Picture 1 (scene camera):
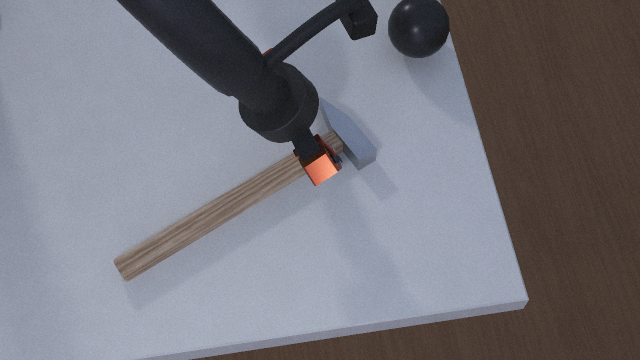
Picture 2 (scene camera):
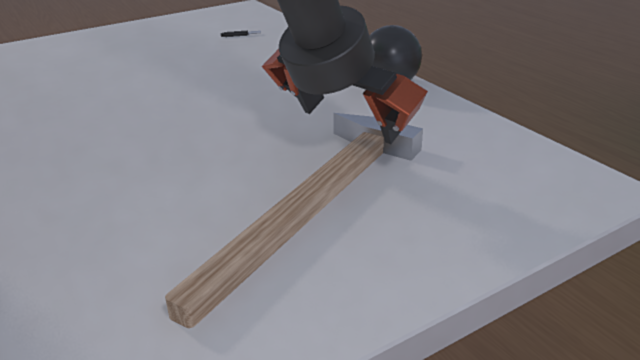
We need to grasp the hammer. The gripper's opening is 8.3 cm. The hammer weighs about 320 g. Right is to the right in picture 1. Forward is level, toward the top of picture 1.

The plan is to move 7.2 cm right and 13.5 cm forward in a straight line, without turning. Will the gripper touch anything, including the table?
No
